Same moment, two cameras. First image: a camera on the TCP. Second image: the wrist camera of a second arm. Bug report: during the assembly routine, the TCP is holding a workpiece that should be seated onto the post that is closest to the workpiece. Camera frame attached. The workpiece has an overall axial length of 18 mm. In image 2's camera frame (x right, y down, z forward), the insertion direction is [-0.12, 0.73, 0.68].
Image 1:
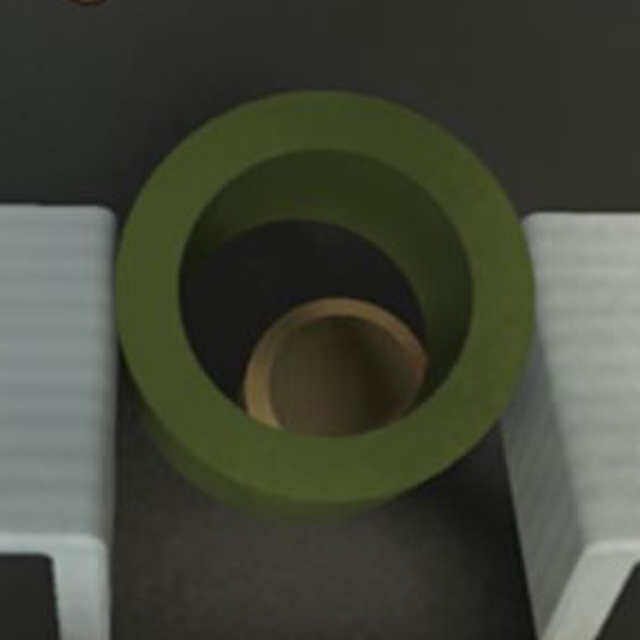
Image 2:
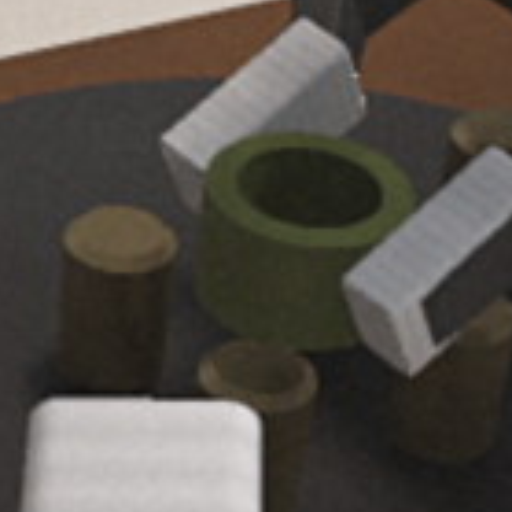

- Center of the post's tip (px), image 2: (259, 365)
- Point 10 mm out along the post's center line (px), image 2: (267, 312)

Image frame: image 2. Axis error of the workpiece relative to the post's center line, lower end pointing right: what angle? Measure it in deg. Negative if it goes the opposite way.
0
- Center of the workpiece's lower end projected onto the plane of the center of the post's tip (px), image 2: (280, 387)
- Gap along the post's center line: 17.8 mm
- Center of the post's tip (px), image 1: (342, 387)
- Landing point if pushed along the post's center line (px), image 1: (282, 378)

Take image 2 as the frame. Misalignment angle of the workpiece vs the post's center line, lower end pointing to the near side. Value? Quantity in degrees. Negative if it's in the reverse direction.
0
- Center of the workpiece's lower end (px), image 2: (294, 290)

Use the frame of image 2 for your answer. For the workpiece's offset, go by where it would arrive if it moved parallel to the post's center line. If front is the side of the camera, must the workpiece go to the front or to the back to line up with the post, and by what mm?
To the back, 4.7 mm.
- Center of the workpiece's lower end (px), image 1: (300, 340)
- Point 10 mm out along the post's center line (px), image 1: (357, 368)

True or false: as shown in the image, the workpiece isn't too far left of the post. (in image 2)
True

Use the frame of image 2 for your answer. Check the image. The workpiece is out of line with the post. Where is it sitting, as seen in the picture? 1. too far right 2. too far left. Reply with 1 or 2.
1
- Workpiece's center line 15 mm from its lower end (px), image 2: (307, 203)
